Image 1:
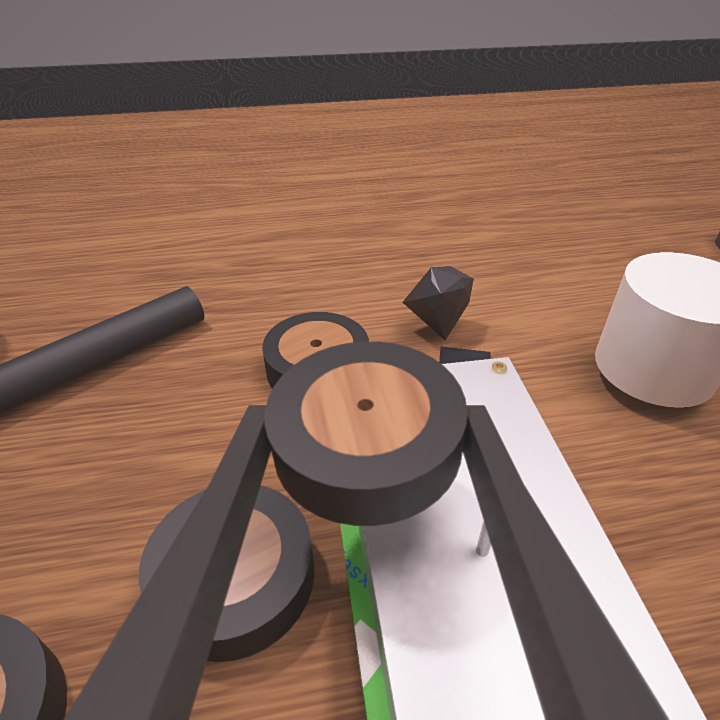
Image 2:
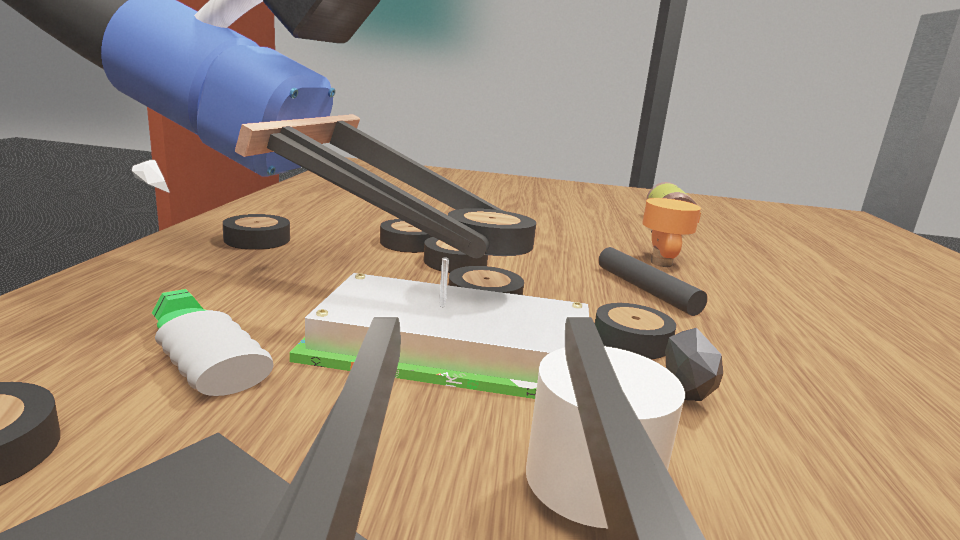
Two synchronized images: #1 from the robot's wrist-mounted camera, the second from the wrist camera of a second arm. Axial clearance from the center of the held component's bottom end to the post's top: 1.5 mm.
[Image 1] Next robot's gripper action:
Swing the held component's back end 2.3° right, pivoting on its bottom. Shift the held component 30.0 mm right and 6.8 mm towards the camera. Then slide it straight on.
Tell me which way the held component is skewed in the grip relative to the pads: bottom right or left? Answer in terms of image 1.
Right
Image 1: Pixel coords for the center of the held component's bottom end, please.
(367, 445)
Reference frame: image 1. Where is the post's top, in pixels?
(497, 494)
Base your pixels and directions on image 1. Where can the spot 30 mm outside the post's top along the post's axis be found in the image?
(525, 396)
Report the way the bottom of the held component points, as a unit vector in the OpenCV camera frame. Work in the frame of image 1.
[0.04, 0.75, 0.66]
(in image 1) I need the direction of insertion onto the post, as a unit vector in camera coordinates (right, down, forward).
[0.00, 0.75, 0.66]
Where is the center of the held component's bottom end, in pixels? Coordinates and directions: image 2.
(489, 244)
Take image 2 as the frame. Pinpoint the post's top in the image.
(445, 258)
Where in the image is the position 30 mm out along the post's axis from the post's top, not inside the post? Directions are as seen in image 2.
(450, 193)
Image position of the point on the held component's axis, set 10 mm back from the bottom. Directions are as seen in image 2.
(491, 224)
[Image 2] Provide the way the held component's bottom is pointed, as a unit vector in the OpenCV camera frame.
[-0.10, 0.95, 0.29]
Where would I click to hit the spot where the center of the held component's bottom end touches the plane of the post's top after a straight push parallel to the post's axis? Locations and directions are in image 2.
(489, 247)
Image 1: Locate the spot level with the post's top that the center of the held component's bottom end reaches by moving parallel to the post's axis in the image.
(367, 449)
